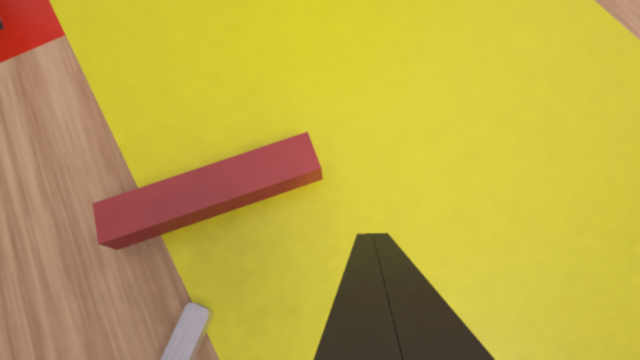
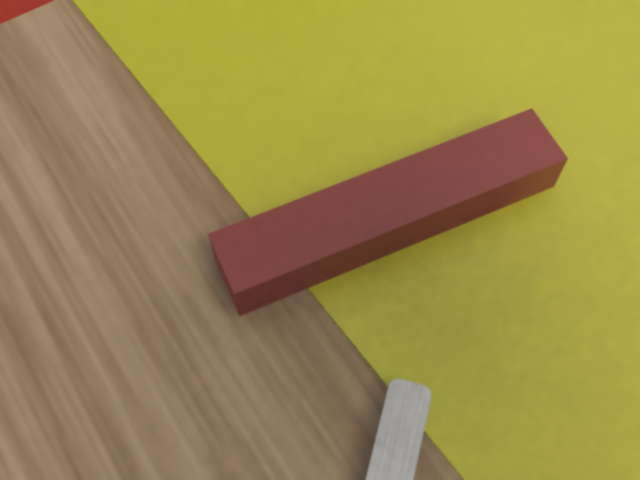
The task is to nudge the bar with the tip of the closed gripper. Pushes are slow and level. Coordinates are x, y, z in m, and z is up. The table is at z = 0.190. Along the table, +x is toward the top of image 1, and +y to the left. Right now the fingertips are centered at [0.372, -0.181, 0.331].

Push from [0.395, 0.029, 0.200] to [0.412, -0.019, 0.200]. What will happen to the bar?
It slides along with almost no turn.
